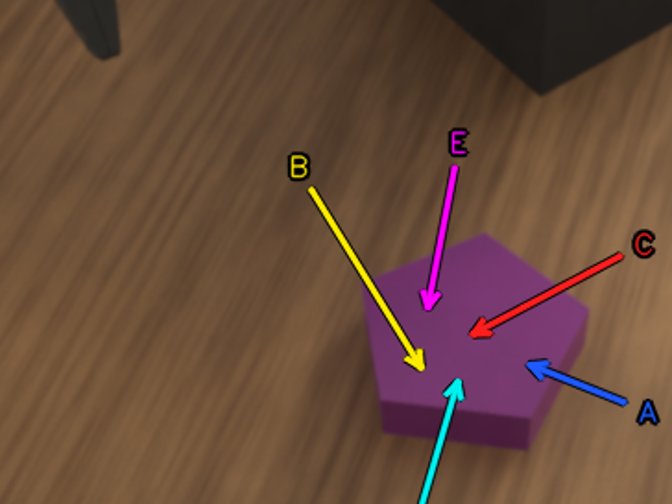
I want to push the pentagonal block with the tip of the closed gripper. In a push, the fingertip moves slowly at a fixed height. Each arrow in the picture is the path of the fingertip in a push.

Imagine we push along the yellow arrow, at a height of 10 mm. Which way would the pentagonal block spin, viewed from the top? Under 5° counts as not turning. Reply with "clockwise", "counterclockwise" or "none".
counterclockwise
